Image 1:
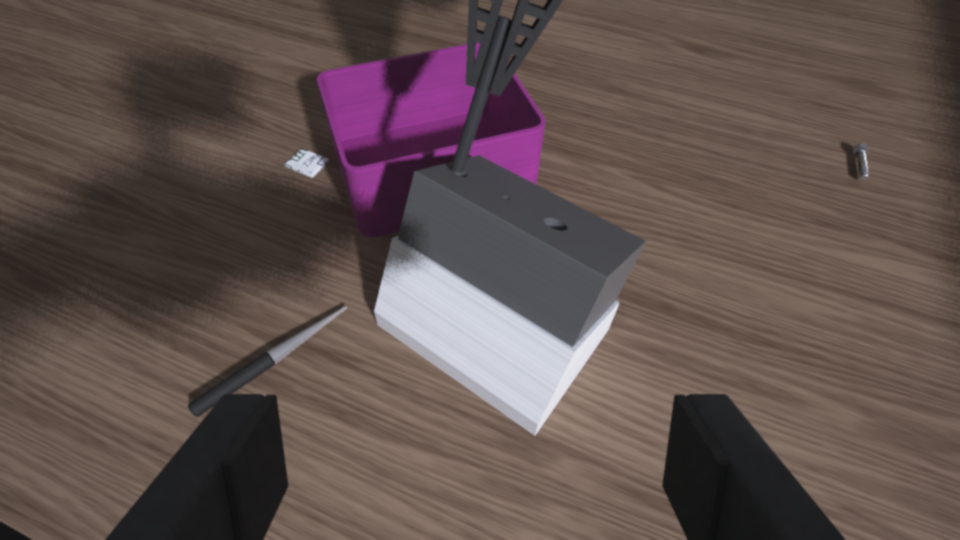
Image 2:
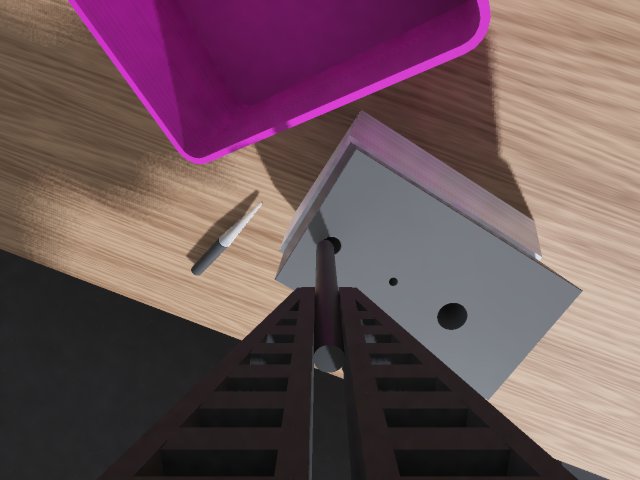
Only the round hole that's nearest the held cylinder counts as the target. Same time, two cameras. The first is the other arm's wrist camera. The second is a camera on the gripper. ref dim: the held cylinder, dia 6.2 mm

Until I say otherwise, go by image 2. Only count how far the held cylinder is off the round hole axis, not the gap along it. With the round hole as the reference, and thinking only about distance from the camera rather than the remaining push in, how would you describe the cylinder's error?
Further from the camera than the target
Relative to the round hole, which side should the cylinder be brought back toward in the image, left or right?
Right
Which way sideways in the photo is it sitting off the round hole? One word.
left
